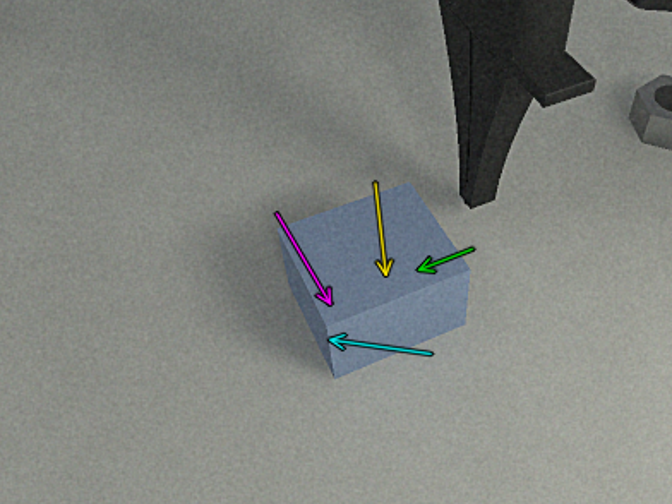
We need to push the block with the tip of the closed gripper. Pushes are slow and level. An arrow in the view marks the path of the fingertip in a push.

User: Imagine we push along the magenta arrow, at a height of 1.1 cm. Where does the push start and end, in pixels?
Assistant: From (276, 213) to (330, 303)

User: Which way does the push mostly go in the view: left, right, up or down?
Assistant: down

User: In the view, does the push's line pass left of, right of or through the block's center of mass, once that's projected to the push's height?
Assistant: Left of it

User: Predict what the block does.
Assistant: It slides, and turns counterclockwise by about 30° (seen from above).
